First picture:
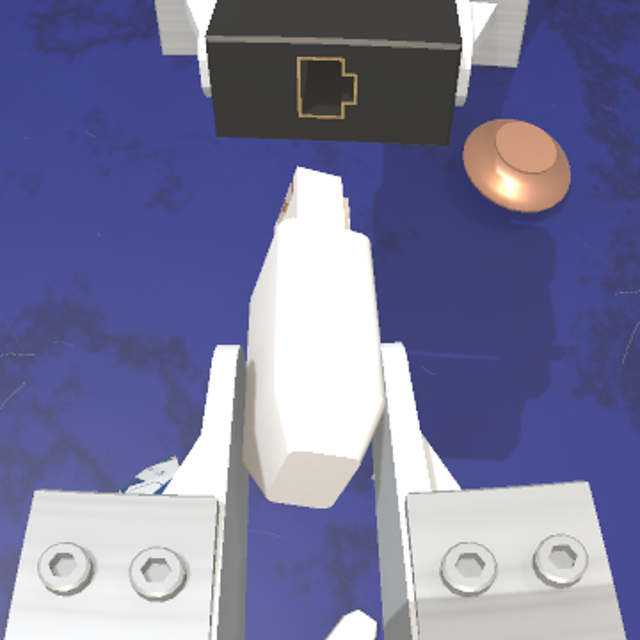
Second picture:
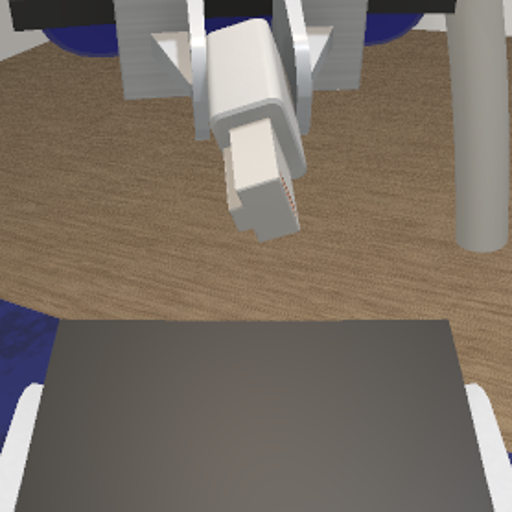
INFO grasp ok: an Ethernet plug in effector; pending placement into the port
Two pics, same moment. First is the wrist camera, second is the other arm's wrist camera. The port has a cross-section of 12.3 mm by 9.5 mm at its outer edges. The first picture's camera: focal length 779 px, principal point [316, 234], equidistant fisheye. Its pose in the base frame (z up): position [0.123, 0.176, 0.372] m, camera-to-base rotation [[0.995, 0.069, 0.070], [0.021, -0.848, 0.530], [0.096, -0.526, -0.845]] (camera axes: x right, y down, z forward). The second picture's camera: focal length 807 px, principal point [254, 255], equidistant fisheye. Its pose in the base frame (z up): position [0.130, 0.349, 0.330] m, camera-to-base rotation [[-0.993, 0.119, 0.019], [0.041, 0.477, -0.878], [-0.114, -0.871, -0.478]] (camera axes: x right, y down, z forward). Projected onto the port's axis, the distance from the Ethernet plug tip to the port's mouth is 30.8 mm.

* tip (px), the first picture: [307, 201]
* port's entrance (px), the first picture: [321, 88]
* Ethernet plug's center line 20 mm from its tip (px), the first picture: [308, 298]
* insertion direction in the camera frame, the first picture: [0.06, -0.73, 0.68]
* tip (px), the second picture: [269, 212]
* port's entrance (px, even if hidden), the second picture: [270, 377]
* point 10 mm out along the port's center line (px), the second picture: [269, 319]
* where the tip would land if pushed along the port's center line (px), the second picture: [272, 365]
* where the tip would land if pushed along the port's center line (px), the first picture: [320, 79]
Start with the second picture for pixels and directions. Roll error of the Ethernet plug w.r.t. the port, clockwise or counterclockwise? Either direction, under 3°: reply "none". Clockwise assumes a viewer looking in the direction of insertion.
clockwise
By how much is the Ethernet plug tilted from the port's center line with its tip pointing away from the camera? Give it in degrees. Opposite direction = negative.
+6.7
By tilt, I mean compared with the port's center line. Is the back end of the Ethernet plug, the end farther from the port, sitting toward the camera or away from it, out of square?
Toward the camera
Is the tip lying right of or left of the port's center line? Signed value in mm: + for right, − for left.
0
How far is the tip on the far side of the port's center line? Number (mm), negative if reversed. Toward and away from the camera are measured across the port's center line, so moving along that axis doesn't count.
-2
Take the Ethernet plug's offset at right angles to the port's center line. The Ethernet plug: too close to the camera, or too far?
Too close
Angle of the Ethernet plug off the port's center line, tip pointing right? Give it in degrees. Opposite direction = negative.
+4.6
